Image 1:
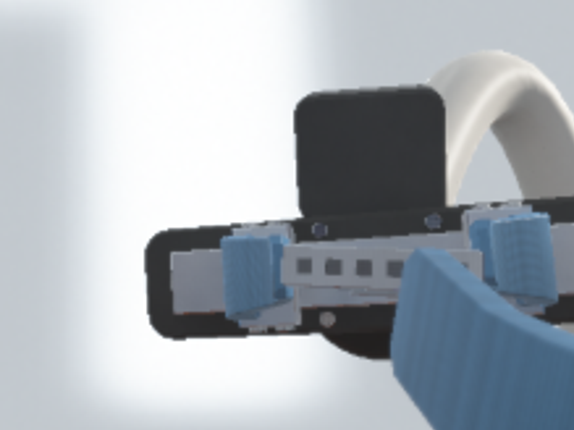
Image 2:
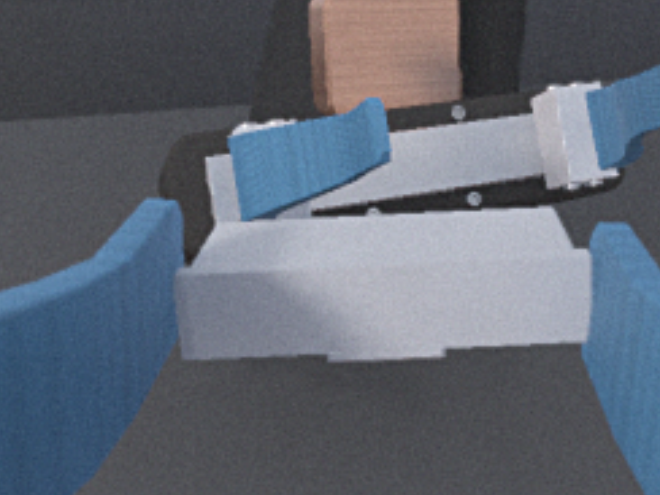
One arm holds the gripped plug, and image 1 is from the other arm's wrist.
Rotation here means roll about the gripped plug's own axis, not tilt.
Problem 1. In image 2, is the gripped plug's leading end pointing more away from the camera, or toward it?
Away

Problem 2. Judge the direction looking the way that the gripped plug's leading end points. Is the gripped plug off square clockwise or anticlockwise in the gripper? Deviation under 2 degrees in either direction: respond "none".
Anticlockwise

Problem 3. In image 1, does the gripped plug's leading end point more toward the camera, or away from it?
Toward

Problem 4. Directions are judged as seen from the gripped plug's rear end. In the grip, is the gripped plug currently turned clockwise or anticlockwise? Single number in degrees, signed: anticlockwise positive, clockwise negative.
6

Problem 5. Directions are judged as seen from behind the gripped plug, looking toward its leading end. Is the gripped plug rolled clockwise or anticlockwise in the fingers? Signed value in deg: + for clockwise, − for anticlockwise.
-6
